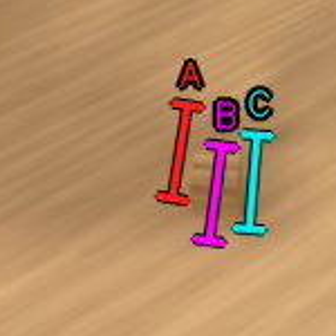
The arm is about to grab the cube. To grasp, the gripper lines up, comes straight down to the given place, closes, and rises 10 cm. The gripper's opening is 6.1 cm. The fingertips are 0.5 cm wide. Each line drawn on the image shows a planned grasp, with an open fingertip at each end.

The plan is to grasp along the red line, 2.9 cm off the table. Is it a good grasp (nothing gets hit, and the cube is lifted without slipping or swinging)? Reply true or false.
false
